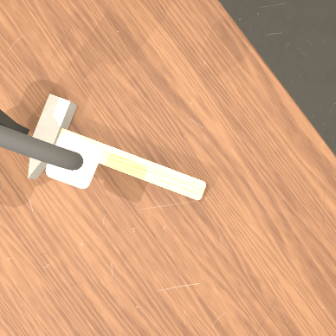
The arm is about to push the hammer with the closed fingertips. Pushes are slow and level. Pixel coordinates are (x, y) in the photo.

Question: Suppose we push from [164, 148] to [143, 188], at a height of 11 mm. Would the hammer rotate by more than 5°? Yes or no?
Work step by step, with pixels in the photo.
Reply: In the photo, it goes mostly down.
The center of mass is at [59, 134].
The push's line passes right of the center of mass.
Pushing down, right of the center of mass, turns it clockwise.
Answer: Yes
